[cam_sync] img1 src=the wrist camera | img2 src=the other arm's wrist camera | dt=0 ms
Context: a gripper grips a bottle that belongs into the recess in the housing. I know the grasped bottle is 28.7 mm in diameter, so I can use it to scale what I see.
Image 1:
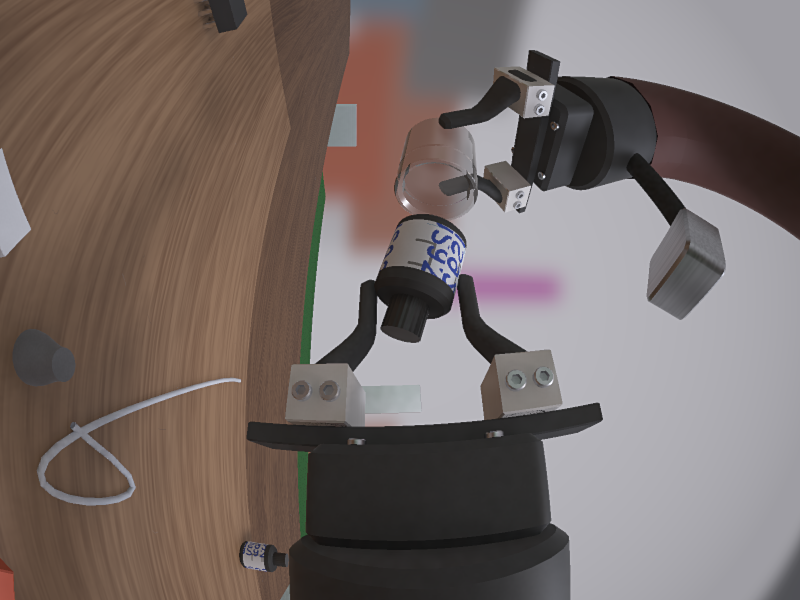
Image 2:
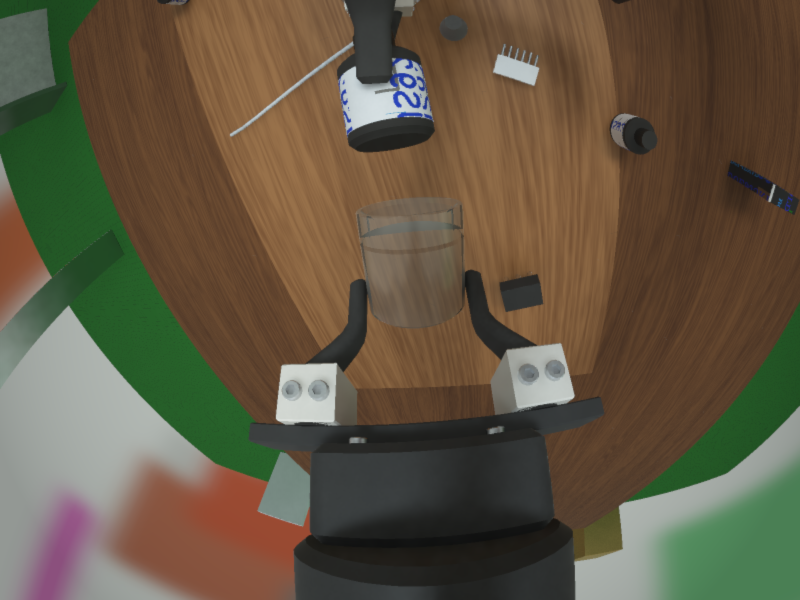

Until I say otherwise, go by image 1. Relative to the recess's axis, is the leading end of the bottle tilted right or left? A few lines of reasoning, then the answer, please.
Leading end at (432, 234)
30 mm back along its center line: (411, 300)
If it were straight, that would be at (425, 300)
The difference has a component of 13.9 px left
At about 2.86 px/mm, that's 13.9 / 2.86 = 4.9 mm
Its back end leans asin(4.9 / 30) = 9° that way, so its leading end points right
Answer: right
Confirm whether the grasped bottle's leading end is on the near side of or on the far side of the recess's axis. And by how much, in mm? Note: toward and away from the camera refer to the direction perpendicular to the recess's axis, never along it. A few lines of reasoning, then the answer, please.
Image 1: leading end at (432, 234), recess at (435, 193)
Image 2: leading end at (392, 143), recess at (408, 205)
Let g be the gap along the axis, d the offset away from image 1's camera, and s the offset to the right in image 1
s ≈ 0.4 mm
In image 1 it looks 16.7 mm out along the axis: 0.65 g + 0.76 d = 16.7
In image 2 it looks 21.4 mm out along the axis: 0.99 g + 0.01 d - 0.17 s = 21.4
Solving: g = 21.6 mm, d = 3.5 mm
Answer: far side, 3.5 mm
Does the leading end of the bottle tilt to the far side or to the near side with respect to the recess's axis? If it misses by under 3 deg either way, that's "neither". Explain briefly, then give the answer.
If it were straight, the bottle would be seen about 48° from end-on
It's seen about 54° from end-on
Its back end leans 54 - 48 = 6° to the far side, so its leading end points to the near side
Answer: near side
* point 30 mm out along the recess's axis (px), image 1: (430, 245)
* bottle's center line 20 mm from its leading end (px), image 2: (383, 89)
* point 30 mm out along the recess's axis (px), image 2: (400, 118)
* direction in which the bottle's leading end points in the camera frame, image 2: [0.17, 0.94, 0.29]
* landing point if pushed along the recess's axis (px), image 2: (399, 206)
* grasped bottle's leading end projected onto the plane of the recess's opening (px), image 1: (435, 198)
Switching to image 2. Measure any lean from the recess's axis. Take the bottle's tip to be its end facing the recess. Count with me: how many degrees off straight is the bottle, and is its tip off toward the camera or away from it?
10 degrees, toward the camera.
